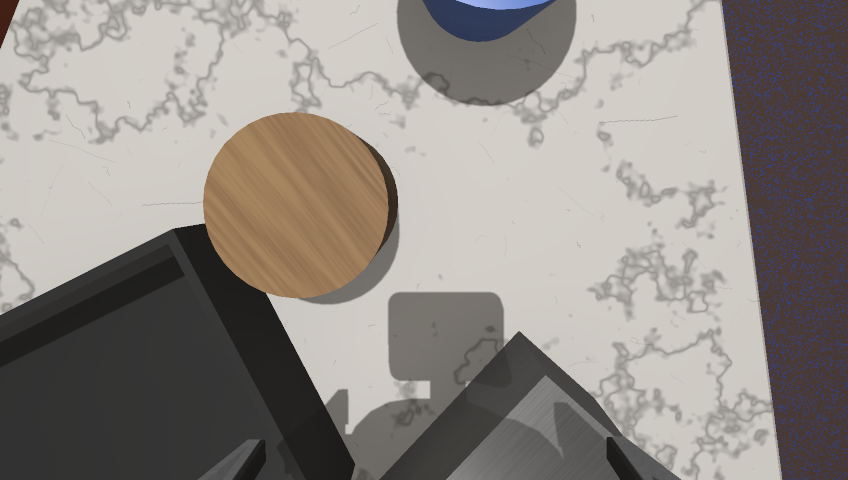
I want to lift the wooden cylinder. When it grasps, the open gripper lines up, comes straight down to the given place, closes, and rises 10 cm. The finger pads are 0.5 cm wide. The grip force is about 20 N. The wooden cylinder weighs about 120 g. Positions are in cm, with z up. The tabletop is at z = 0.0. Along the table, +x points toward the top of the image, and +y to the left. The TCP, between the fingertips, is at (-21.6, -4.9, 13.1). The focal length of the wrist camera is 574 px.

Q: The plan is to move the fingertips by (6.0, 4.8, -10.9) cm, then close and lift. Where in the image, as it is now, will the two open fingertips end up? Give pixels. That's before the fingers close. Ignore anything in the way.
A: (221, 187) and (411, 184)

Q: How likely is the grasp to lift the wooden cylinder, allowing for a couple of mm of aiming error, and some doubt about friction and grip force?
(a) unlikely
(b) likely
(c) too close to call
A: b
